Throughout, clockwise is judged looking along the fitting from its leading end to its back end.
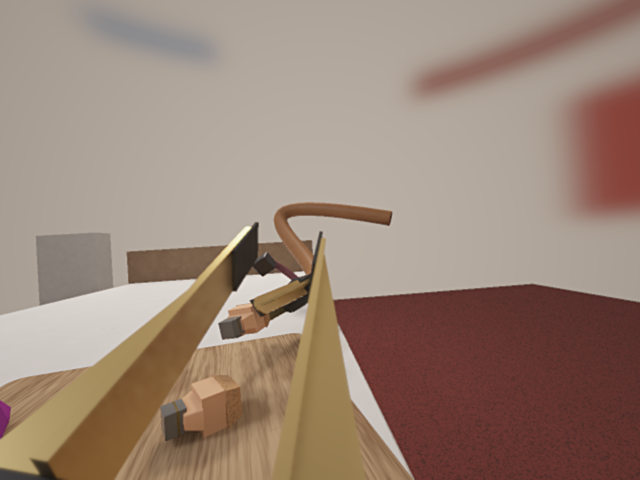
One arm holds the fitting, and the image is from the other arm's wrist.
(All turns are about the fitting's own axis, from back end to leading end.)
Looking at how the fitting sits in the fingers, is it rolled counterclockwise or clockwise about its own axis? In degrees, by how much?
clockwise, 28°
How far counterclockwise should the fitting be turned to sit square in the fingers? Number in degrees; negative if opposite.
28
